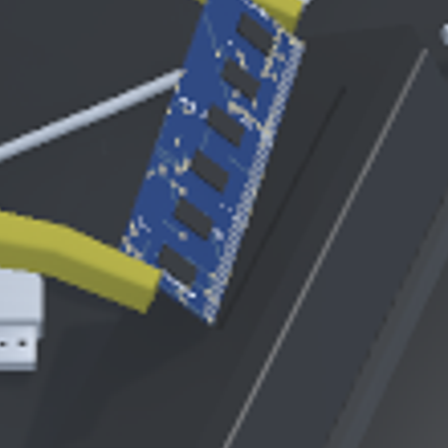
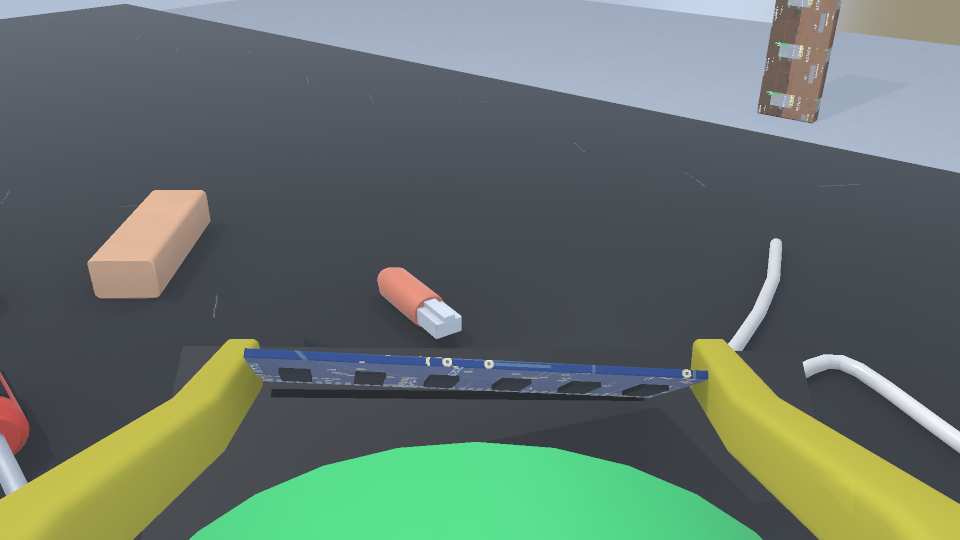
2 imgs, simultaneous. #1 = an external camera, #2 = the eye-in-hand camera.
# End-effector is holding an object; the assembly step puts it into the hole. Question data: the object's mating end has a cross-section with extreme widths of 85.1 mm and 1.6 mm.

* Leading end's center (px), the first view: (258, 182)
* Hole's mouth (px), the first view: (282, 205)
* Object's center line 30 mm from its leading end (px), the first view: (173, 116)
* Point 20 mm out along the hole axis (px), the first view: (247, 148)
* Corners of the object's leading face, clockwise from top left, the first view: (299, 53), (303, 51), (215, 317), (211, 318)
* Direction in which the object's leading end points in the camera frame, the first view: [0.70, 0.42, 0.57]
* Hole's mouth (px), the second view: (457, 394)
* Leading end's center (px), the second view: (462, 386)
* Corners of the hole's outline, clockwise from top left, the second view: (278, 388), (637, 392), (638, 401), (277, 397)
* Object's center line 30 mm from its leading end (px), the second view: (486, 365)
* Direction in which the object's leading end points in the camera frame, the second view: [-0.17, 0.26, 0.95]
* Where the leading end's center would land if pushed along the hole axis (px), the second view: (462, 402)
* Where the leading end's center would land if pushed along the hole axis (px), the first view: (275, 209)
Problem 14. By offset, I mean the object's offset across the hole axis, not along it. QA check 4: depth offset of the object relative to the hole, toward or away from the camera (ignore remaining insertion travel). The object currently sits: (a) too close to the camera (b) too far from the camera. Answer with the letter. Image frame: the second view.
a
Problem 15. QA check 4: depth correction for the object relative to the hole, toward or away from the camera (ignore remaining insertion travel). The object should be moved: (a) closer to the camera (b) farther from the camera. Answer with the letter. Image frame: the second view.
b
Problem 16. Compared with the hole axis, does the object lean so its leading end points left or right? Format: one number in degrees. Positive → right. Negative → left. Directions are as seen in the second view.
-9
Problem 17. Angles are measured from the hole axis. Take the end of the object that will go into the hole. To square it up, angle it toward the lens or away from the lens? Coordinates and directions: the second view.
Toward the lens
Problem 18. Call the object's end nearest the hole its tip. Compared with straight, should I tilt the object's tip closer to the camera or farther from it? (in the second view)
Closer to the camera.
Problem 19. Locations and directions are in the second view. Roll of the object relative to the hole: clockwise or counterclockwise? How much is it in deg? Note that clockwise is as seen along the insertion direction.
Counterclockwise, 1°
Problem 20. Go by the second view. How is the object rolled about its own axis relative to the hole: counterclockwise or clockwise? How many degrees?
Counterclockwise, 1°
